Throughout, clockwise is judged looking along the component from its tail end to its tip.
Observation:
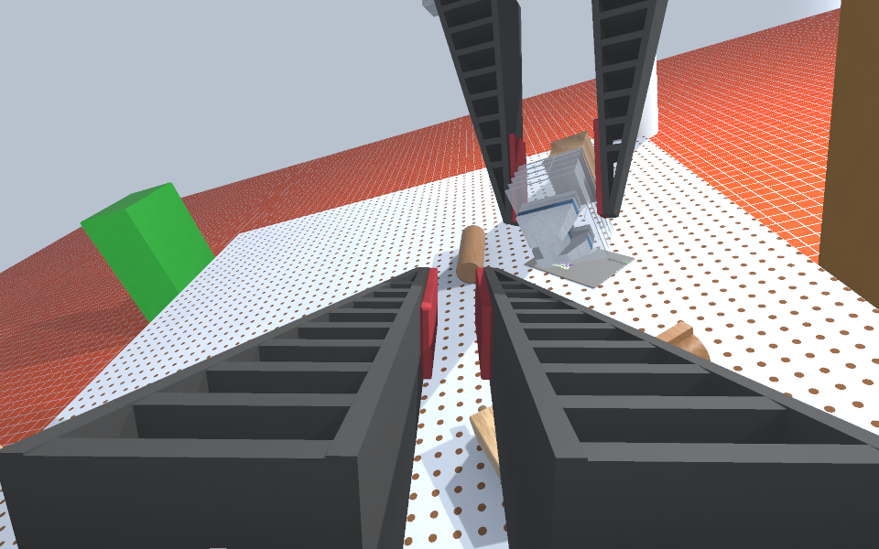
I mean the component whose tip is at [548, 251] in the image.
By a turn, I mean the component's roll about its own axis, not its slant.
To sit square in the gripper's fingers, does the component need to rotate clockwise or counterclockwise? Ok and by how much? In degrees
11° counterclockwise
